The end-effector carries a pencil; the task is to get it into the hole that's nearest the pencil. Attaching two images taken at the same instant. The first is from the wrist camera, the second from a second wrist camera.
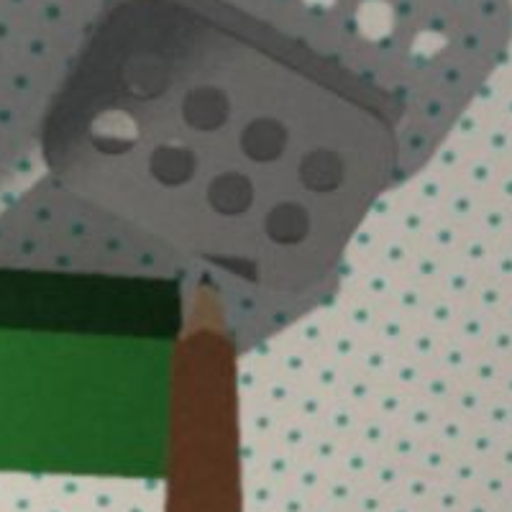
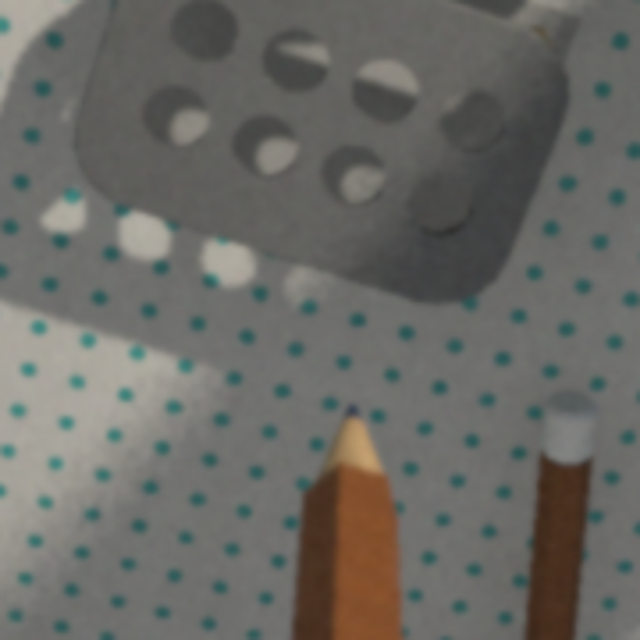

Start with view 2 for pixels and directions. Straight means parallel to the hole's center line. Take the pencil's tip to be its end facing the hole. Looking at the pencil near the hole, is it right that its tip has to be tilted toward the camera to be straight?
Yes
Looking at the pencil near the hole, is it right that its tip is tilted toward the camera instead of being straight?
No
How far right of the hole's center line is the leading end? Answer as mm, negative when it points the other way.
0.0
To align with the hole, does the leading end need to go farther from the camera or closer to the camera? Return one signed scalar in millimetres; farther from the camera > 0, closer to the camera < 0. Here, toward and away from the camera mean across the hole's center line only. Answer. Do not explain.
-0.1
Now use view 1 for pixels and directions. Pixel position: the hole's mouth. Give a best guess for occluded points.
x=205, y=108
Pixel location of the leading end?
x=205, y=273
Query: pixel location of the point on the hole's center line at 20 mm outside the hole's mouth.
x=205, y=139
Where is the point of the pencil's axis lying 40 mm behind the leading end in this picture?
x=204, y=438
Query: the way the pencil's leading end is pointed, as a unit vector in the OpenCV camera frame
[-0.02, -0.35, 0.94]
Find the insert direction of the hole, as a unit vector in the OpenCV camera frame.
[-0.02, -0.31, 0.95]
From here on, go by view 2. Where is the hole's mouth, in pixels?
x=353, y=176
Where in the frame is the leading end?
x=352, y=408
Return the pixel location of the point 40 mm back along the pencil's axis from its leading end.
x=348, y=600
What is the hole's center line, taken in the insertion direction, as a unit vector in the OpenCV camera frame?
[-0.02, -0.27, 0.96]
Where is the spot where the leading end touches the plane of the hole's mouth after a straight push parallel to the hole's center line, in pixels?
x=353, y=176
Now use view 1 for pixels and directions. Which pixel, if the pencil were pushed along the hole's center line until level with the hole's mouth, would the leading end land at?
x=205, y=107
